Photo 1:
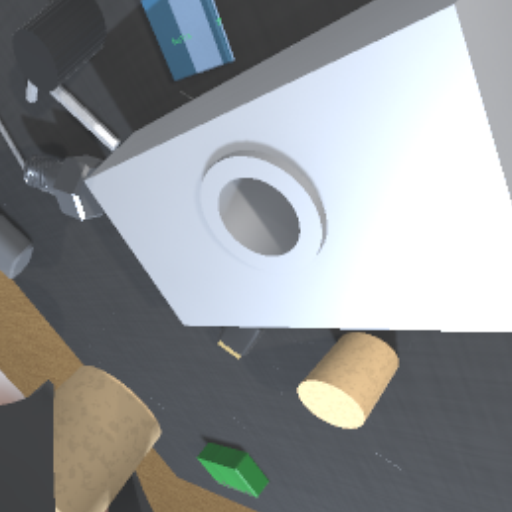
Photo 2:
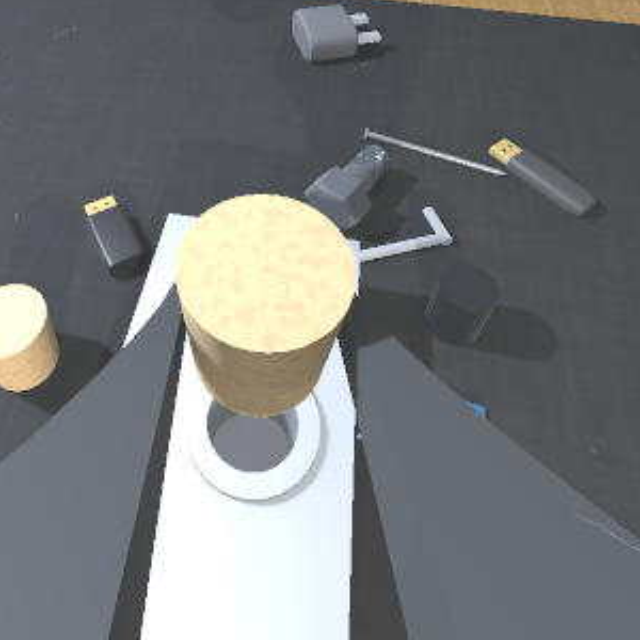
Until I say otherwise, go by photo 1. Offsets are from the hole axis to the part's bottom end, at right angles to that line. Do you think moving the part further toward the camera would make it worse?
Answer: Yes
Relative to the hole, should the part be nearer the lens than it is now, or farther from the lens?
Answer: Farther
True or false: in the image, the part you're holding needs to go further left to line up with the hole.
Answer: True
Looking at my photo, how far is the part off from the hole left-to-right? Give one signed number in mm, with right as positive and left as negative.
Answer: +4.8 mm
